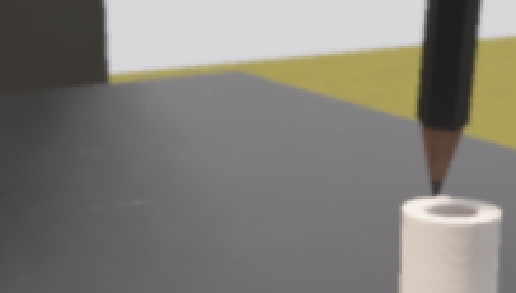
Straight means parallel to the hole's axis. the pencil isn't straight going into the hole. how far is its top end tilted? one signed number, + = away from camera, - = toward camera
-11°

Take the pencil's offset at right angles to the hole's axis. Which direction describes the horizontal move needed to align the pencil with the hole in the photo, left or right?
Right

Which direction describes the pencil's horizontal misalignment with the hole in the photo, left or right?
Left

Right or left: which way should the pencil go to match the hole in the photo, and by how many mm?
Right, 2.9 mm

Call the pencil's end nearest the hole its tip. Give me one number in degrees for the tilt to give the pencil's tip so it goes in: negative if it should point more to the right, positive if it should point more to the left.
-3°

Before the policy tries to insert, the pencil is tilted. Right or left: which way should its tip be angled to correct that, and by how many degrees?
Right, 3 degrees

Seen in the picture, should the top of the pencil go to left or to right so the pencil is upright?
left

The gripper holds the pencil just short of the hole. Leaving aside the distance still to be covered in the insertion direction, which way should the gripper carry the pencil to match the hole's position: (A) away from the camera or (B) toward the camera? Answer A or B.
B

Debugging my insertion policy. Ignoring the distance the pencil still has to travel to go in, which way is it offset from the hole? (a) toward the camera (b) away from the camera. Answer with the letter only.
b
